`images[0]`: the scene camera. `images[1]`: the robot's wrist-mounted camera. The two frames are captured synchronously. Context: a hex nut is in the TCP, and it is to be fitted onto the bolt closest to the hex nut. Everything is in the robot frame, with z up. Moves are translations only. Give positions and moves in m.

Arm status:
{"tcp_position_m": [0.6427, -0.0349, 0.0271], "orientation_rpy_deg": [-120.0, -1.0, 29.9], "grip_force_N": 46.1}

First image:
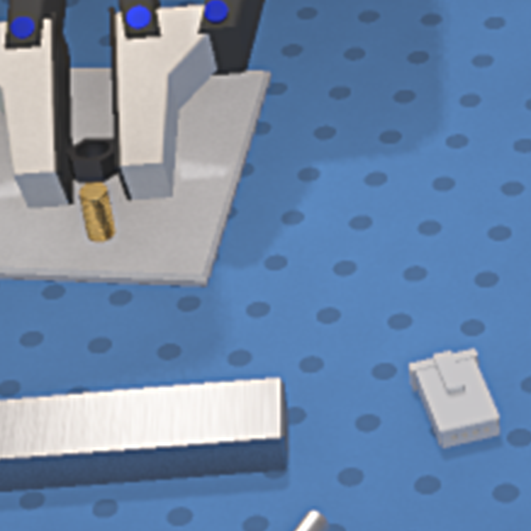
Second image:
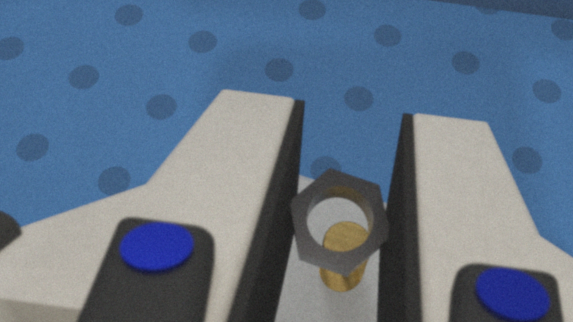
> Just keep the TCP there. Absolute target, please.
[0.6427, -0.0349, 0.0271]
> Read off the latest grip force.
46.1 N
